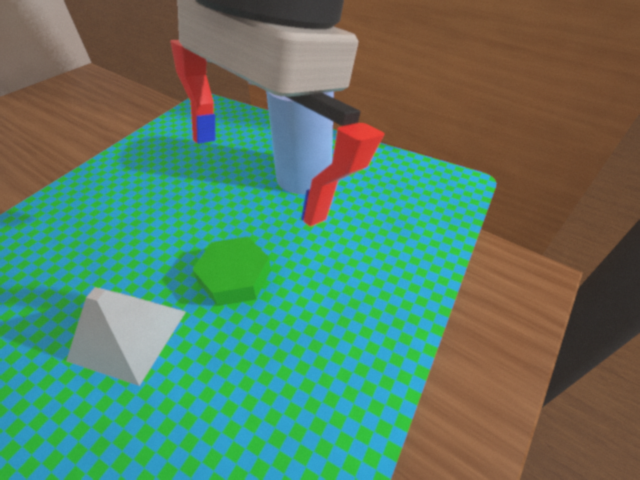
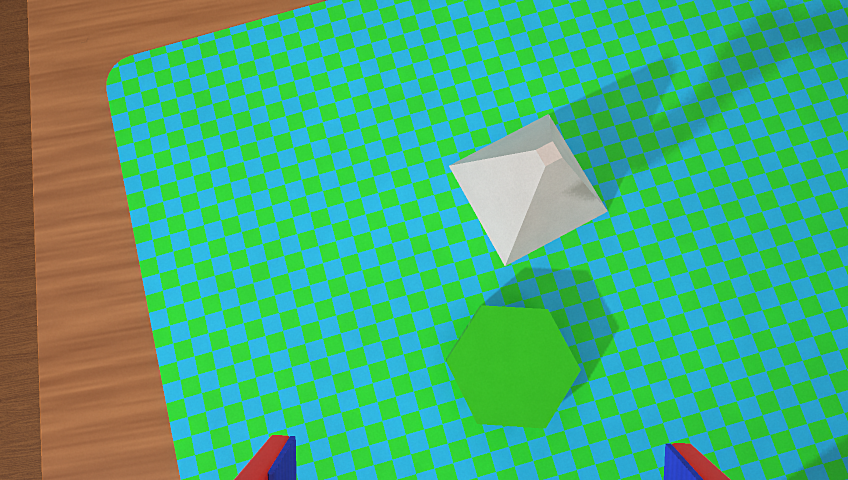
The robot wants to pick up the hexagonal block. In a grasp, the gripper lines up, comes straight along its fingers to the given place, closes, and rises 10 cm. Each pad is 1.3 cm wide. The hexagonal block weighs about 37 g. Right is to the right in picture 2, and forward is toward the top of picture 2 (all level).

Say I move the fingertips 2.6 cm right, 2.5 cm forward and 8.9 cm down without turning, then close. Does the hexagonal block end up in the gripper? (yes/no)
yes

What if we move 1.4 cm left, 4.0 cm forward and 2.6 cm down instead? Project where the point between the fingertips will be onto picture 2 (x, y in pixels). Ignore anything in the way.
(427, 314)

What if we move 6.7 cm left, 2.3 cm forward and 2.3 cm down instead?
(264, 366)
